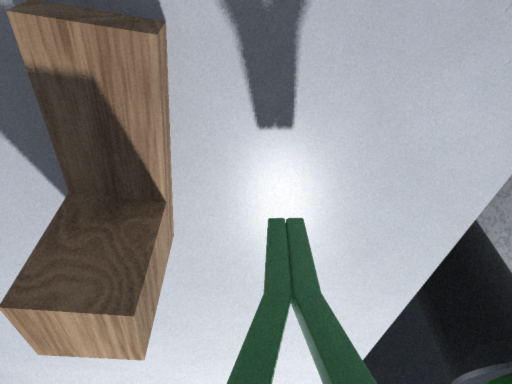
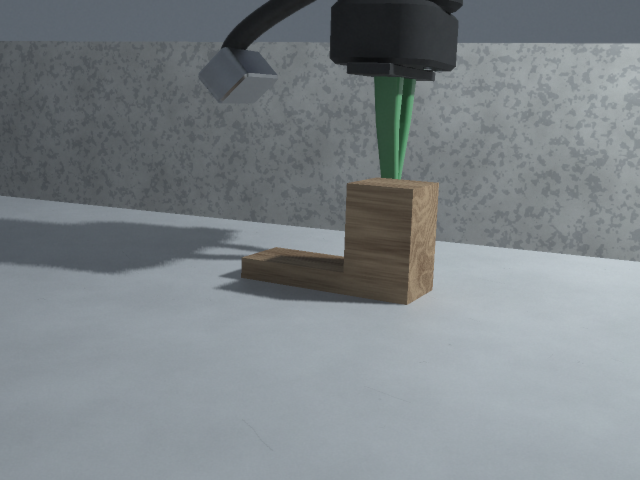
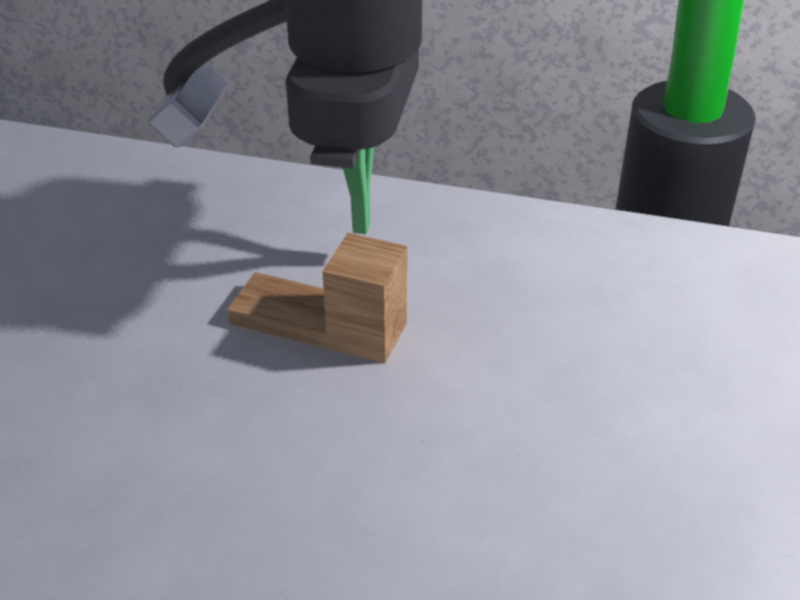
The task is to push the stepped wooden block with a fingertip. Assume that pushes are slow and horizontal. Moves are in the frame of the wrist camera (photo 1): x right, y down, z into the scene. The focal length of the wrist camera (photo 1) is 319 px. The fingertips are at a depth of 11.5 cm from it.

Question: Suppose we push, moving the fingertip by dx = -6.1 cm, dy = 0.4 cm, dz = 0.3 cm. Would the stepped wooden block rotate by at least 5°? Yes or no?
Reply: No

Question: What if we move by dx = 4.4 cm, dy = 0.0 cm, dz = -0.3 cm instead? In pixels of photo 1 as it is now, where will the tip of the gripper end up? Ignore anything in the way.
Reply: (411, 227)

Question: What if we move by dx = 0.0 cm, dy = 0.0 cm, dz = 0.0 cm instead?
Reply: (285, 226)
